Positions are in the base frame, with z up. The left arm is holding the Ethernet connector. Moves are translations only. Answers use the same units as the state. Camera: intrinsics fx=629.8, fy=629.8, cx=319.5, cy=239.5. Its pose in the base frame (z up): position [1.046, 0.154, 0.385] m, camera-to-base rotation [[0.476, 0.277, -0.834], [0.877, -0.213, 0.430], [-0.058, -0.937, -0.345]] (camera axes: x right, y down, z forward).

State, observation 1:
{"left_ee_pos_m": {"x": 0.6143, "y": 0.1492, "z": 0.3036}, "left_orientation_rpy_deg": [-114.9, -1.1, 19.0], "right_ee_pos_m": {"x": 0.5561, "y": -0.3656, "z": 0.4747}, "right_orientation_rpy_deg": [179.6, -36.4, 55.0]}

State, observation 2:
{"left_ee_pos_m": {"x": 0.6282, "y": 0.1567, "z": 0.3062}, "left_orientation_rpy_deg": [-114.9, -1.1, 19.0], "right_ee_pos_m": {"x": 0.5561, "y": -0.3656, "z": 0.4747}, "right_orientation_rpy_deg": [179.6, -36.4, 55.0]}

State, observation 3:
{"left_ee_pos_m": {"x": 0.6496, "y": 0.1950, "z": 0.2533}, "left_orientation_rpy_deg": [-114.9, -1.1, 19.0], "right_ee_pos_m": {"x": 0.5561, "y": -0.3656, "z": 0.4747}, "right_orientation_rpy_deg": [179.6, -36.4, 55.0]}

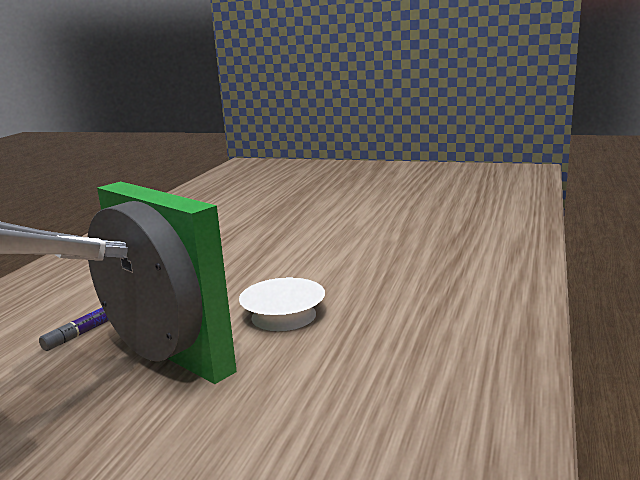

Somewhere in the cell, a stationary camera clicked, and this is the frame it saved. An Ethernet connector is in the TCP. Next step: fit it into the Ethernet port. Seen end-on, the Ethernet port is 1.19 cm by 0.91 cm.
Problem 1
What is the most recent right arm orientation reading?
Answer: [179.6, -36.4, 55.0]

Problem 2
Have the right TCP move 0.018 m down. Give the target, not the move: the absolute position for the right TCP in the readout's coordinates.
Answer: {"x": 0.5561, "y": -0.3656, "z": 0.4567}
